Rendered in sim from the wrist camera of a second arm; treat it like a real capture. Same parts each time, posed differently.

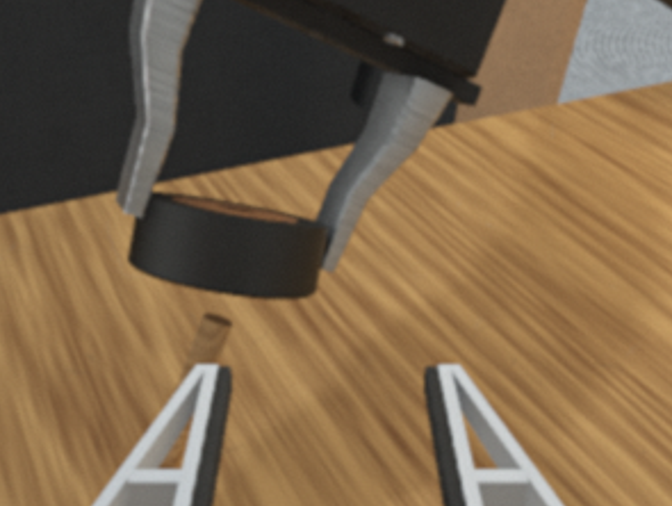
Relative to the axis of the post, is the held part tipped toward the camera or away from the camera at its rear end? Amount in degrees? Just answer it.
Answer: away, 2.5 degrees
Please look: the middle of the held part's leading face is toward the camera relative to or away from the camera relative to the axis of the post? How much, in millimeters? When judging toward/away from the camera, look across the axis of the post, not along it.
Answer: away, 3.9 mm
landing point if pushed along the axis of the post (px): [210, 311]
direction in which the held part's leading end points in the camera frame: [-0.19, 0.98, 0.04]

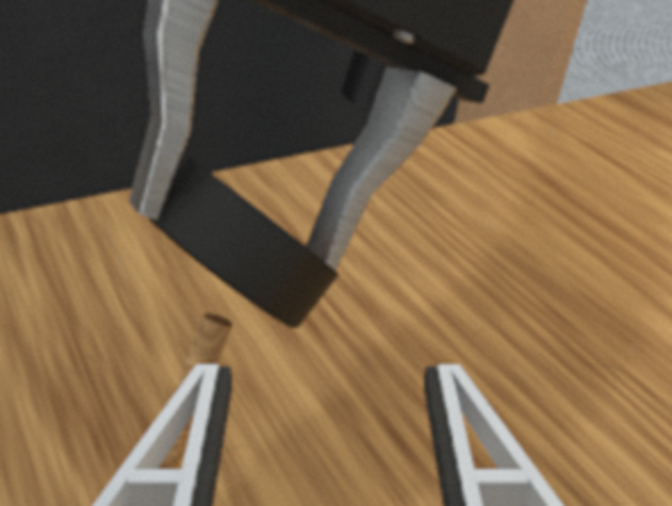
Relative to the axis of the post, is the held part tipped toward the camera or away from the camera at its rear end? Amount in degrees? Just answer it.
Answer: away, 7.9 degrees
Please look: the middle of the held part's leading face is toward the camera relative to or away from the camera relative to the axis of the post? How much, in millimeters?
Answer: away, 1.5 mm
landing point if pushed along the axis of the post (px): [205, 313]
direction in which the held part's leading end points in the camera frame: [-0.61, 0.79, -0.10]

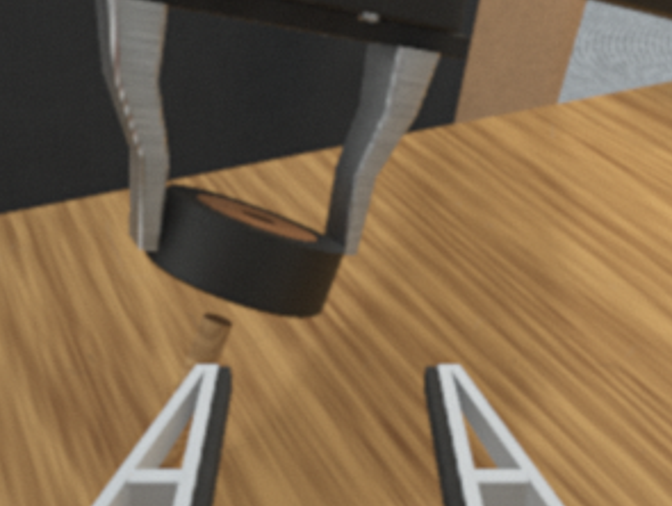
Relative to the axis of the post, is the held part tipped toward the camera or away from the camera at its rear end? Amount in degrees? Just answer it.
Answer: toward, 0.1 degrees
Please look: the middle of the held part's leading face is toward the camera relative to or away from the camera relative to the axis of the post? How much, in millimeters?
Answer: away, 5.9 mm
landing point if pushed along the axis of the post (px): [221, 313]
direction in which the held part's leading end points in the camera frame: [-0.35, 0.93, 0.07]

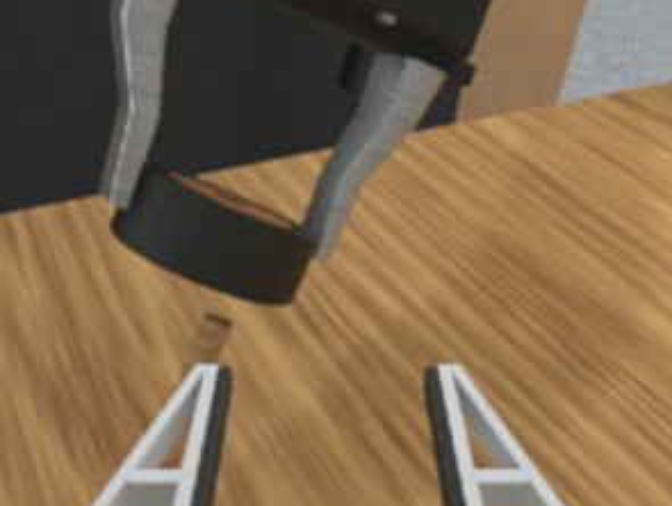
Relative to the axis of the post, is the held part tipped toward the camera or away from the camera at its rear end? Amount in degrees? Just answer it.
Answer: away, 1.6 degrees
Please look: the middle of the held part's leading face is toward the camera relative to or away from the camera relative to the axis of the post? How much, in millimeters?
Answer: toward, 1.8 mm
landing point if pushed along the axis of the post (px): [185, 310]
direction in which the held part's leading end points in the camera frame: [-0.41, 0.91, 0.03]

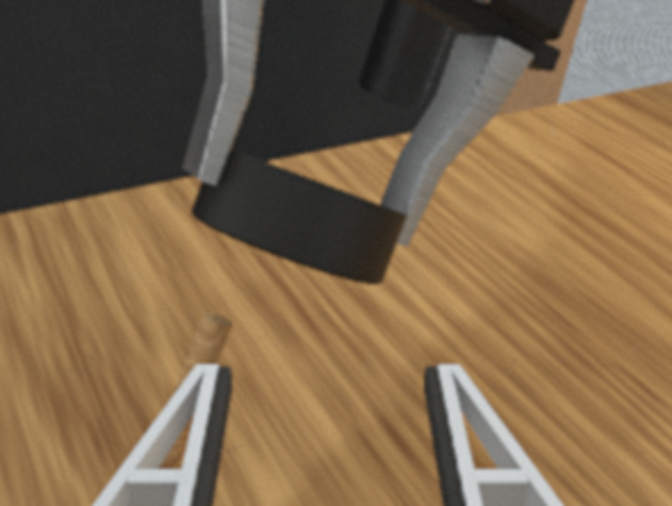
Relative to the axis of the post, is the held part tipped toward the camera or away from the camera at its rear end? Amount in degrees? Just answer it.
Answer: away, 3.1 degrees
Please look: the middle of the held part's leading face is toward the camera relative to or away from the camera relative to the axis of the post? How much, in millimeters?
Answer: toward, 8.3 mm
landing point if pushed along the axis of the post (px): [250, 341]
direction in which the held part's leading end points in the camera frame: [-0.35, 0.94, 0.01]

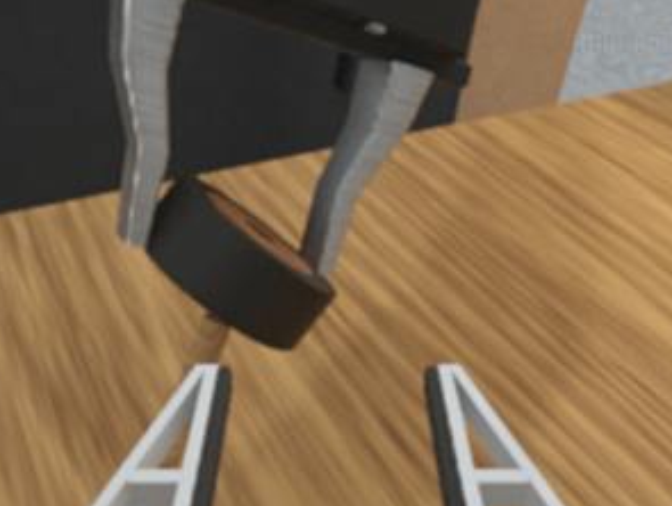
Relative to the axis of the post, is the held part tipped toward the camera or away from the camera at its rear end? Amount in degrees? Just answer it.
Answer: away, 0.8 degrees
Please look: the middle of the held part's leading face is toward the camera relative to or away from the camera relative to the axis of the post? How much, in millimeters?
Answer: toward, 3.0 mm
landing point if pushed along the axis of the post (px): [205, 318]
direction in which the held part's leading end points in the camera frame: [-0.62, 0.78, 0.02]

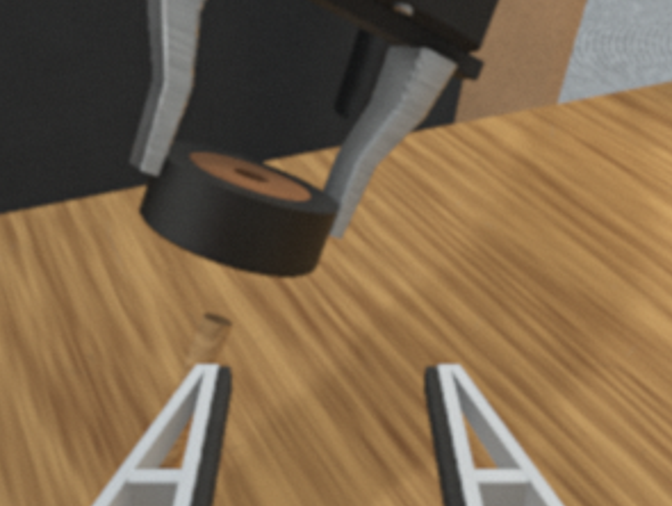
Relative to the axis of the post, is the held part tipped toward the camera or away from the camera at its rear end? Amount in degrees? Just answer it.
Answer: toward, 7.0 degrees
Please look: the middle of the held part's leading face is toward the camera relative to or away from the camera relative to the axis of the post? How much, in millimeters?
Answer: away, 8.7 mm
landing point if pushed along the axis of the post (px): [204, 304]
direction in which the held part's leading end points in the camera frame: [-0.34, 0.92, 0.19]
